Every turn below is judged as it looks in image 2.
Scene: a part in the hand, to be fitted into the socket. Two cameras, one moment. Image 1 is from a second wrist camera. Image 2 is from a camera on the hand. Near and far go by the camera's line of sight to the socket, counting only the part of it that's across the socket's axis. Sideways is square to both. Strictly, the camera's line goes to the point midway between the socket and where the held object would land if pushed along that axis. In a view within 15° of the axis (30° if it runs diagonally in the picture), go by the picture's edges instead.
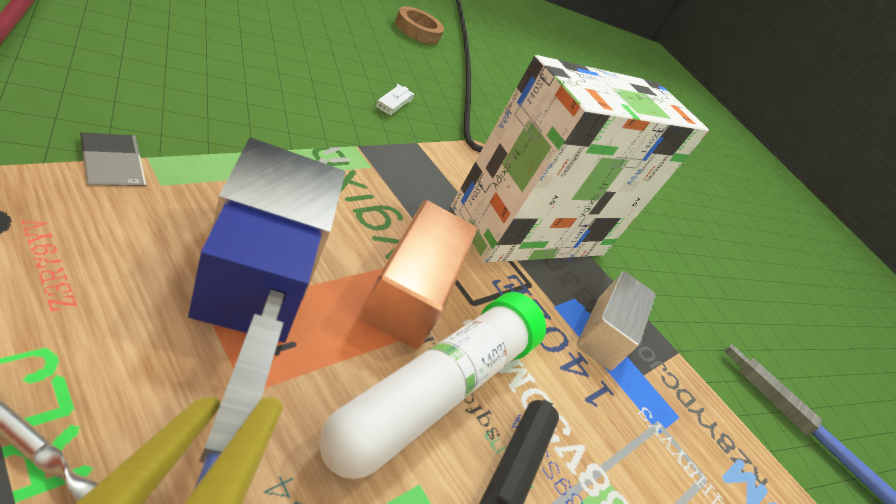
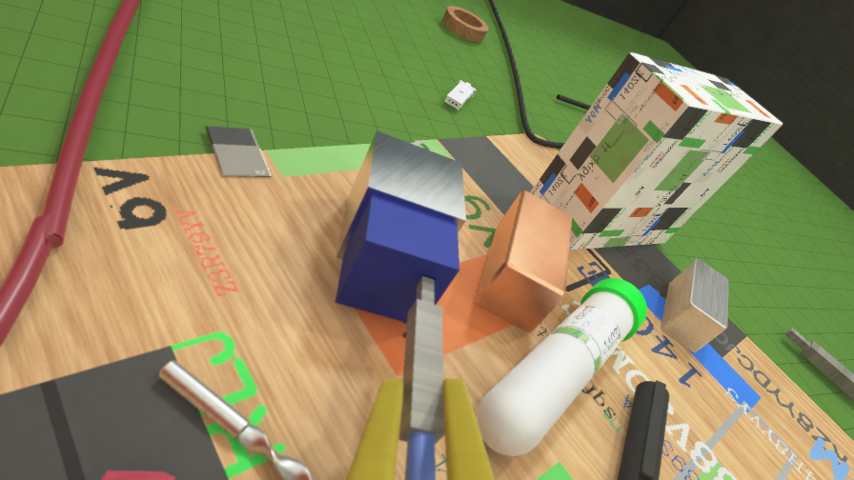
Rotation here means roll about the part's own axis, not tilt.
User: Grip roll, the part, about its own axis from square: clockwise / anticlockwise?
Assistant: clockwise
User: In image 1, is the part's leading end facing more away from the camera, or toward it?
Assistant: away
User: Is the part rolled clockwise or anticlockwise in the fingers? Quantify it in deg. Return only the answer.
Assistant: clockwise, 26 degrees
